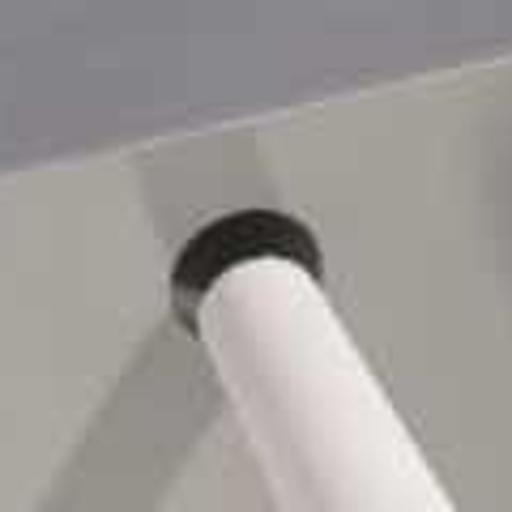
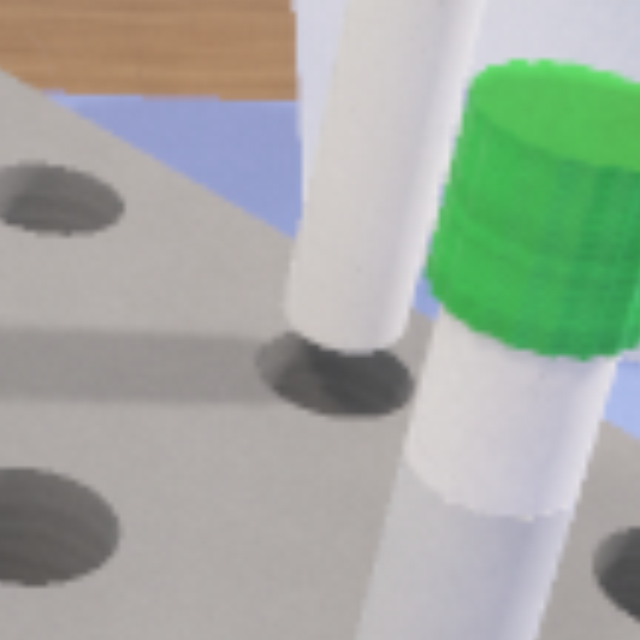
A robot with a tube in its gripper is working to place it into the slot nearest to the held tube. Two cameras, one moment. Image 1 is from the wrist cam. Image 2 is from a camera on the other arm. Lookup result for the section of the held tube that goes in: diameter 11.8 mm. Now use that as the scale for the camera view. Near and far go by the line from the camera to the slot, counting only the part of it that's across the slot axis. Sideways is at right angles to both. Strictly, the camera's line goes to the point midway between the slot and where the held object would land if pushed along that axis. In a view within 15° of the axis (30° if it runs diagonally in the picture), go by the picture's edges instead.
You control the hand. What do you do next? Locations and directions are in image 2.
It's lined up and straight, so push it straight in.
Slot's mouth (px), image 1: [245, 279]
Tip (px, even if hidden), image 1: [255, 307]
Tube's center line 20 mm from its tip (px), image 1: [311, 411]
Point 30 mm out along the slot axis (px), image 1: [329, 435]
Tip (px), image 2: [342, 322]
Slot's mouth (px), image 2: [335, 373]
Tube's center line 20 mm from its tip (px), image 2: [384, 135]
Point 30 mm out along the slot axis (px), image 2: [398, 94]
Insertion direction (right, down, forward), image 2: [-0.22, 0.86, 0.46]
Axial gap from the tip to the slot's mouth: 5.7 mm
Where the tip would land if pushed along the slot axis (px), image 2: [331, 371]
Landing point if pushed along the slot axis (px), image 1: [242, 281]
